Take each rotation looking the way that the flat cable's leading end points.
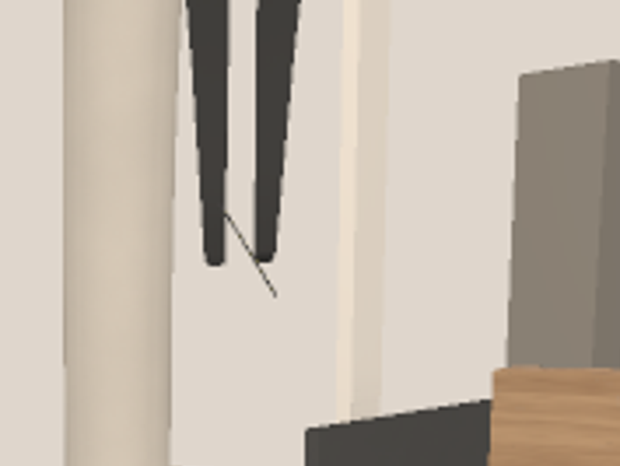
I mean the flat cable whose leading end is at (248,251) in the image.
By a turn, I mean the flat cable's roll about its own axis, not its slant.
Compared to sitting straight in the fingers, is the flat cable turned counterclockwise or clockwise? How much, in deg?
Clockwise, 30°
